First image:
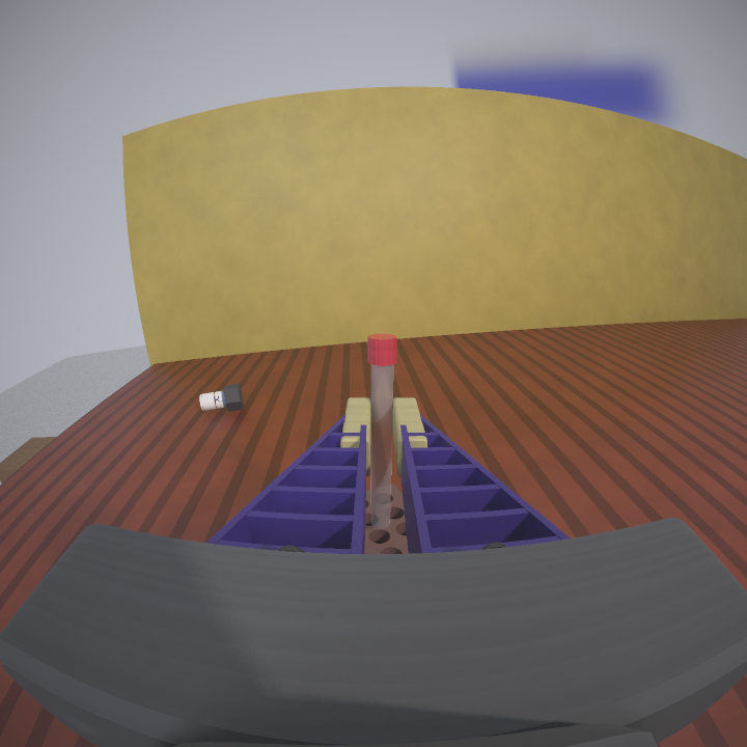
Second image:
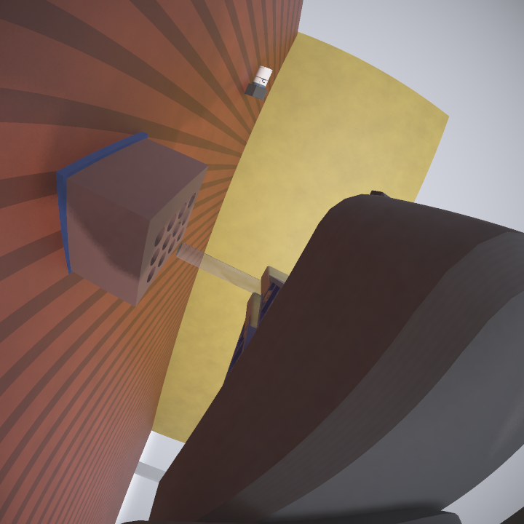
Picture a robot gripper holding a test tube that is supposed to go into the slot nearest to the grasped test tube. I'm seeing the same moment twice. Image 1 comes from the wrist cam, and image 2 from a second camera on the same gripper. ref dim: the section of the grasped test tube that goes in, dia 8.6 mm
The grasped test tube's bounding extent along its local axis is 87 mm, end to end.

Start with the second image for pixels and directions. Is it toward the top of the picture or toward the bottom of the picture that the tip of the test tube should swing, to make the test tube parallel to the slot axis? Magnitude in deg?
0°
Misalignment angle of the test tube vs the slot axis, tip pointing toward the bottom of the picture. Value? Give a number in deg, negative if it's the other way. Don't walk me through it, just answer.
0
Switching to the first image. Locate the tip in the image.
(380, 523)
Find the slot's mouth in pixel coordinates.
(379, 536)
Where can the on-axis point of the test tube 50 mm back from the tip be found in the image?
(381, 427)
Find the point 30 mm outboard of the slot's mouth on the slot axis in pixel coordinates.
(379, 485)
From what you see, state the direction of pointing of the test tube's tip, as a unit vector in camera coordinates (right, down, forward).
[0.00, 0.95, 0.30]
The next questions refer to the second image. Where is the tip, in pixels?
(179, 249)
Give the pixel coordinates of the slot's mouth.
(166, 242)
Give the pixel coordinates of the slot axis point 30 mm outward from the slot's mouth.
(214, 265)
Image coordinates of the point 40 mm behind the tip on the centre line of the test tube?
(244, 280)
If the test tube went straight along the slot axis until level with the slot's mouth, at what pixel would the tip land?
(166, 242)
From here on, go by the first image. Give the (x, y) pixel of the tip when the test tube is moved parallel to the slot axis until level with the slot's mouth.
(380, 536)
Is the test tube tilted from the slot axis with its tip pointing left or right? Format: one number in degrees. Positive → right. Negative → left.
0
